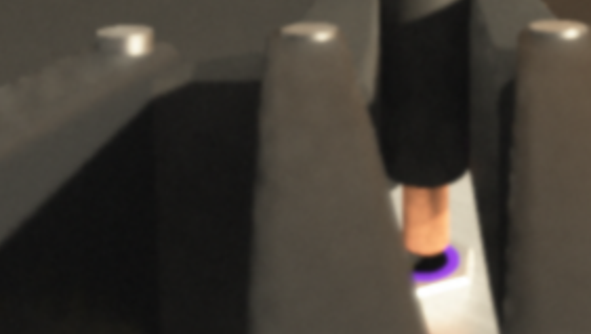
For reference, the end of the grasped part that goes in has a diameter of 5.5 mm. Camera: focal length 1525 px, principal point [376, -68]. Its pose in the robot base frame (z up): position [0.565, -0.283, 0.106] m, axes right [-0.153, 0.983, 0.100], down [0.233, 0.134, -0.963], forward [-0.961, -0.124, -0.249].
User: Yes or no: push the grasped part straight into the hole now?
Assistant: Yes. It's lined up and straight, so guide it straight in.

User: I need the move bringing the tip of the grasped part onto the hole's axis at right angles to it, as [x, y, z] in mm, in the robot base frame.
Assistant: [0.5, -0.2, -0.1]

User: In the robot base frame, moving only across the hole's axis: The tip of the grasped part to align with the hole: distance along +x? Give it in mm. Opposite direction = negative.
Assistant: 0.5

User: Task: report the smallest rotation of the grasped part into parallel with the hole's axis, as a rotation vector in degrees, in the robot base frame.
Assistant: [0, 0, 0]
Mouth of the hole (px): [423, 259]
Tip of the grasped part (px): [425, 246]
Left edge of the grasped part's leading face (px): [409, 246]
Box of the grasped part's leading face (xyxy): [409, 236, 442, 255]
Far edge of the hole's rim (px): [423, 245]
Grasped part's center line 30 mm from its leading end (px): [424, 14]
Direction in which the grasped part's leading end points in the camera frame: [0.02, 0.92, 0.39]
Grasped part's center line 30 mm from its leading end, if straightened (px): [424, 14]
